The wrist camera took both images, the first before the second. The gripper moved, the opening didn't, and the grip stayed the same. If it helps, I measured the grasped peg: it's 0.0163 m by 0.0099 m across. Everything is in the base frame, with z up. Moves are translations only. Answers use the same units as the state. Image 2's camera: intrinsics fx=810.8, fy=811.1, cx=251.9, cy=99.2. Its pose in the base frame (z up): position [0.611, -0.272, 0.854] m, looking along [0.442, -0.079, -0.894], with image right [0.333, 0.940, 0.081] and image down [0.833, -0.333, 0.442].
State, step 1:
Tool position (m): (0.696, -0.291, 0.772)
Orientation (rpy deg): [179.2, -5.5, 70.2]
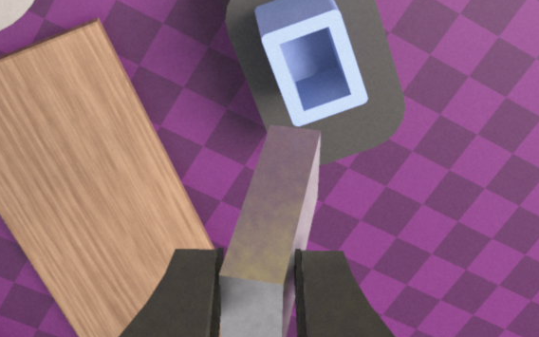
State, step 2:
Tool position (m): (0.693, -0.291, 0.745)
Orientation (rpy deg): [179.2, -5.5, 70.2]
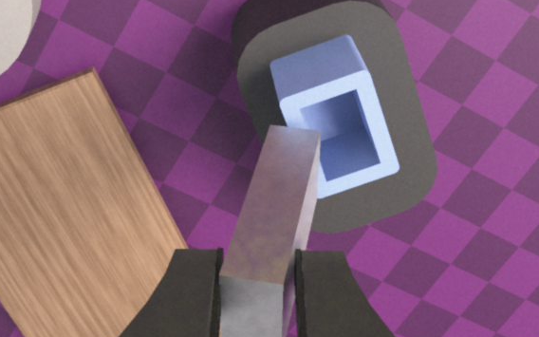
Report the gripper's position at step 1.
(0.696, -0.291, 0.772)
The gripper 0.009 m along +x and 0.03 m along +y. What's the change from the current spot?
(0.009, 0.030, 0.000)
